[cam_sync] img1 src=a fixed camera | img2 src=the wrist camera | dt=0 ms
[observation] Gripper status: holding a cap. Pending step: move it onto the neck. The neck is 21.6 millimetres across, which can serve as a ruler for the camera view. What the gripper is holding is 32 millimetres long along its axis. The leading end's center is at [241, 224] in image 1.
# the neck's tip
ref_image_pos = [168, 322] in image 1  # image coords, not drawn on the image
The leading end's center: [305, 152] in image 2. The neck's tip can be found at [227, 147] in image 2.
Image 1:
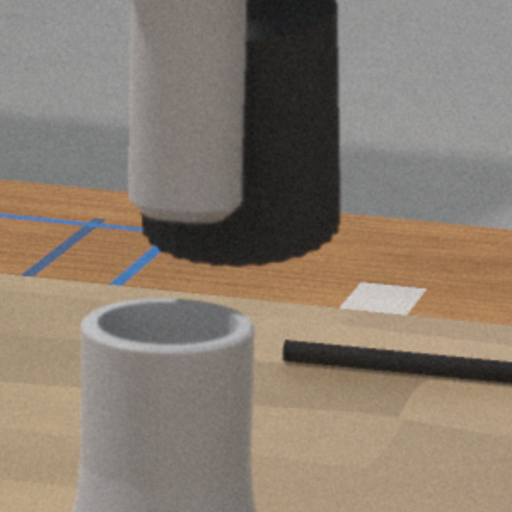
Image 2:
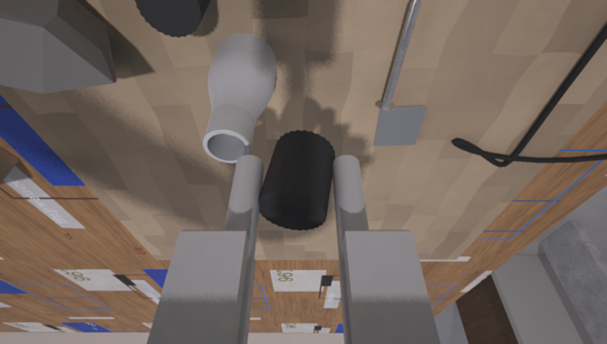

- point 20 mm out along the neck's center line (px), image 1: [170, 167]
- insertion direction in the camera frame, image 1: [-0.03, 0.96, 0.29]
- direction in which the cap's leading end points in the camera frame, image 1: [0.02, 0.90, 0.44]
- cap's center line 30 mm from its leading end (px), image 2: [292, 208]
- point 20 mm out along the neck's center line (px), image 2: [219, 182]
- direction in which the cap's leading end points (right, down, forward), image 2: [0.17, -0.76, 0.63]
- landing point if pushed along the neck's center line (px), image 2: [305, 147]
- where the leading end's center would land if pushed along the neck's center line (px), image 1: [240, 248]

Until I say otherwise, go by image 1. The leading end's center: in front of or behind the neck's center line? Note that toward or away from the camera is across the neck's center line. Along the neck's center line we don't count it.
behind

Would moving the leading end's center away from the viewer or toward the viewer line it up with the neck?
toward

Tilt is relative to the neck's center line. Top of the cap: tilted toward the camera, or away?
Toward

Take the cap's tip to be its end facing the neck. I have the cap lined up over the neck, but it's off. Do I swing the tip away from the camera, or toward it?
Toward the camera.

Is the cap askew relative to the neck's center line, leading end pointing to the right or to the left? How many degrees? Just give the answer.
right, 3 degrees

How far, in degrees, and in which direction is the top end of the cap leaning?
3° to the left

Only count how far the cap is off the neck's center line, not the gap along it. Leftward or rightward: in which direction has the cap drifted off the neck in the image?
Rightward

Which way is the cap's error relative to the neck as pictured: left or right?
Right
